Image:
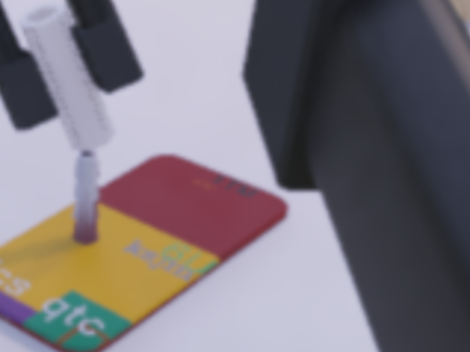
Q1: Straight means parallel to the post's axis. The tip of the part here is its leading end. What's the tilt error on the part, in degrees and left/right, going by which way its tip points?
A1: 20.4° right

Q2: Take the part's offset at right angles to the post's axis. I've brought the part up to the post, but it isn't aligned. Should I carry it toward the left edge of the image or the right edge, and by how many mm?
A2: The left edge, 1.3 mm

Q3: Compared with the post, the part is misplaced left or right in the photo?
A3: Right

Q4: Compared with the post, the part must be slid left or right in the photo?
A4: Left
